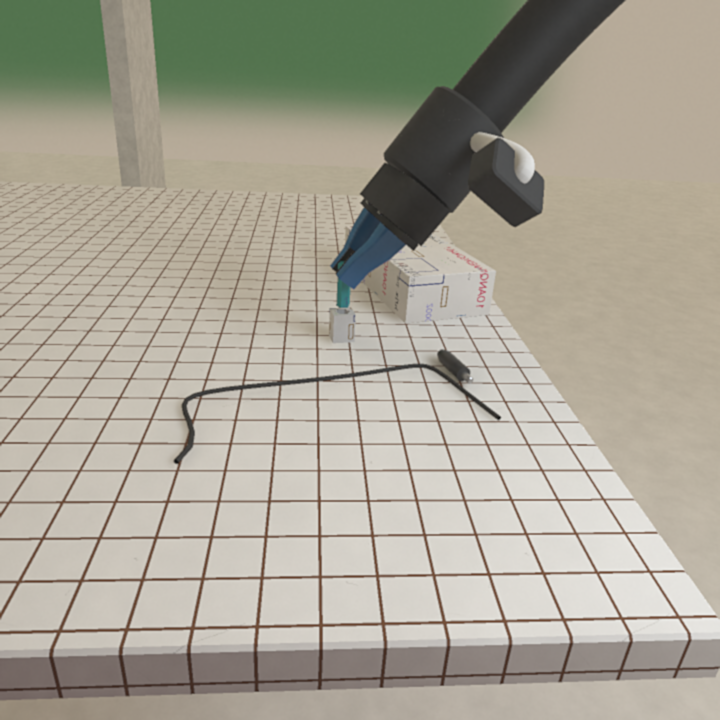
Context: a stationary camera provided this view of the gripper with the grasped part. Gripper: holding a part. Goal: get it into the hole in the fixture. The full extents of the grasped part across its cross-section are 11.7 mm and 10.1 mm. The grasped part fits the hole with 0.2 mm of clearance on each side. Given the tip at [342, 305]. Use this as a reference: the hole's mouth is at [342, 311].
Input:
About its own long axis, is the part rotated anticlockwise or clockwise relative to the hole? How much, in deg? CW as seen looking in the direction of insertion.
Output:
Hard to tell from this view: somewhere between 17.0° clockwise and 17.0° anticlockwise. I'd look again from closer, or from another side.
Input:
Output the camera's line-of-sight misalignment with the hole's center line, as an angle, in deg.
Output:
67.5
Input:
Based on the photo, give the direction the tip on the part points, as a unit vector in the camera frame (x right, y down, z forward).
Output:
[-0.06, 0.90, 0.44]
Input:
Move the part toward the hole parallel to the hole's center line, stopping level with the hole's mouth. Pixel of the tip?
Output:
[342, 311]
